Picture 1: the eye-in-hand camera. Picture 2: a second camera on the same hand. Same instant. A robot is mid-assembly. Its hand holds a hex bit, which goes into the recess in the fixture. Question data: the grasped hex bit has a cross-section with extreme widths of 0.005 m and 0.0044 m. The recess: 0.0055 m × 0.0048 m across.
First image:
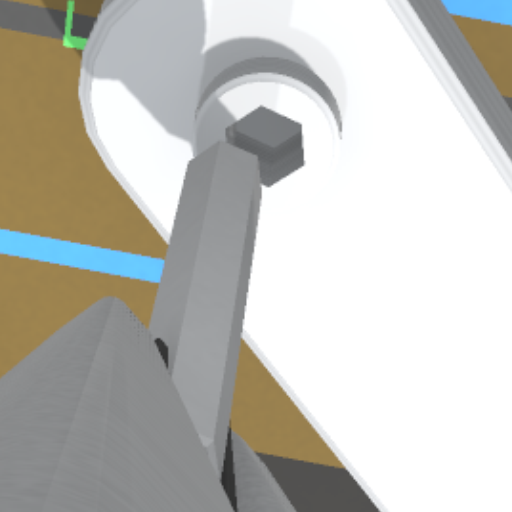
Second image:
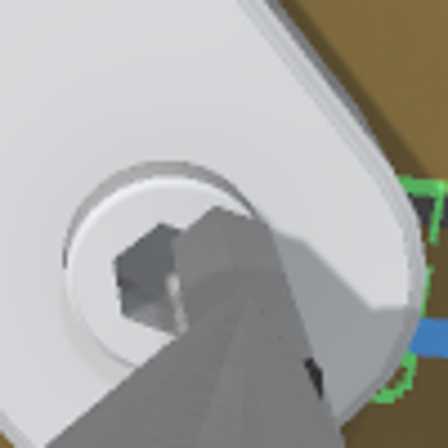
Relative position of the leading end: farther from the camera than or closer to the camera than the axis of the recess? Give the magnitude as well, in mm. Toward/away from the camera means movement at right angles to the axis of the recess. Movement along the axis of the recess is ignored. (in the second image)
1 mm closer
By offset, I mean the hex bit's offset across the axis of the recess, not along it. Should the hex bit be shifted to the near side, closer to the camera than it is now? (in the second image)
No
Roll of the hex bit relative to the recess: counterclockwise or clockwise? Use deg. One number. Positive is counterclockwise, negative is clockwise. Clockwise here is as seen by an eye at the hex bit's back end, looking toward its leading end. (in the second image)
1
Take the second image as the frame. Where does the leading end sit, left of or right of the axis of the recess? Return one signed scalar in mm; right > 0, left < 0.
3
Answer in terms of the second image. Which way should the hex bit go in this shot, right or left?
It should go left.
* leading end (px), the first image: (225, 175)
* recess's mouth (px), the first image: (265, 147)
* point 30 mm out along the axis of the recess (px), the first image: (225, 412)
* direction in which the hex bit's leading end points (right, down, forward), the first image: [0.09, -0.59, 0.80]
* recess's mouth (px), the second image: (170, 280)
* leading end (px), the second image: (223, 257)
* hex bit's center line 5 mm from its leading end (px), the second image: (233, 293)
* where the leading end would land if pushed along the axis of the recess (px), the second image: (221, 248)
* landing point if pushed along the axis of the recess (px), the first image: (227, 166)
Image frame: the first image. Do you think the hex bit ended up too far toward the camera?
No
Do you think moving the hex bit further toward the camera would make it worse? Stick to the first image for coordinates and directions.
No
